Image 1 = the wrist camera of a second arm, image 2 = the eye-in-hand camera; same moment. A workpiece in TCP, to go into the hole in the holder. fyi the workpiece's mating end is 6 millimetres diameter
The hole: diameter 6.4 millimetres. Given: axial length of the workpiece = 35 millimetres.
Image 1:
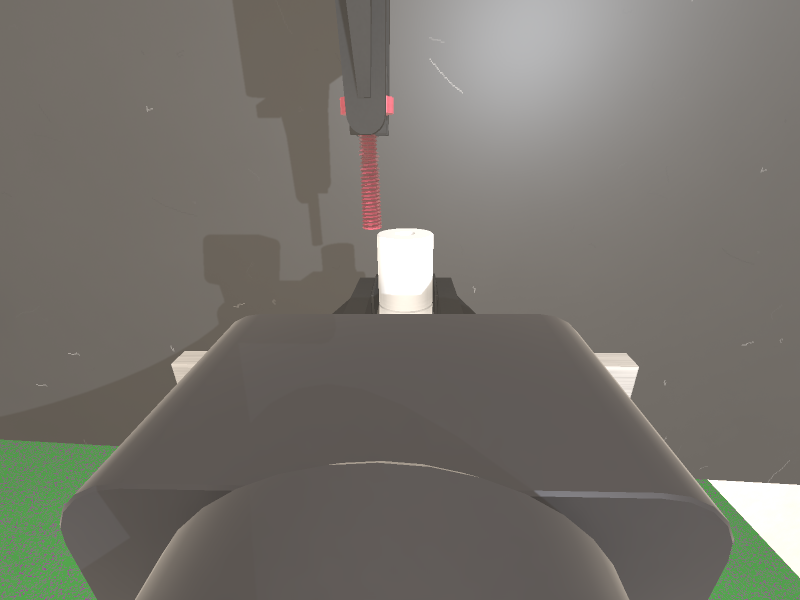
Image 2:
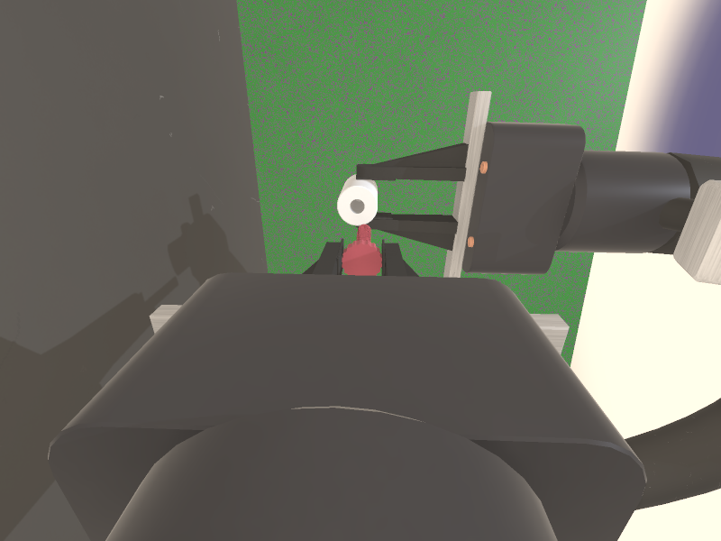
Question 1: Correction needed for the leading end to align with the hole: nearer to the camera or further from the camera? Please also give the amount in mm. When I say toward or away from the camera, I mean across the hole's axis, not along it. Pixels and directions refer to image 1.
3 mm further

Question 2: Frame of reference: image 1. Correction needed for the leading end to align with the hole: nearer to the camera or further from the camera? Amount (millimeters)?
3 mm further

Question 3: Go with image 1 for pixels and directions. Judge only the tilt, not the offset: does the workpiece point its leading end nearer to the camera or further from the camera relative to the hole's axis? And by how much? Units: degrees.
1 degree further
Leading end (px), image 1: (372, 227)
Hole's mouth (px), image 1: (405, 233)
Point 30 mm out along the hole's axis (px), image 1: (404, 128)
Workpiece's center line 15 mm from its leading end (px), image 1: (369, 176)
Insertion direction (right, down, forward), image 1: [0.01, 0.93, 0.36]
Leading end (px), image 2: (364, 230)
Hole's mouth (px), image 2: (357, 206)
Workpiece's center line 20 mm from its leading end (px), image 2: (363, 246)
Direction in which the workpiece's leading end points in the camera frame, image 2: [0.03, -0.43, 0.90]
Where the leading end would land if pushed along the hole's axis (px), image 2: (364, 228)
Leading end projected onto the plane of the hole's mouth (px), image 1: (372, 235)
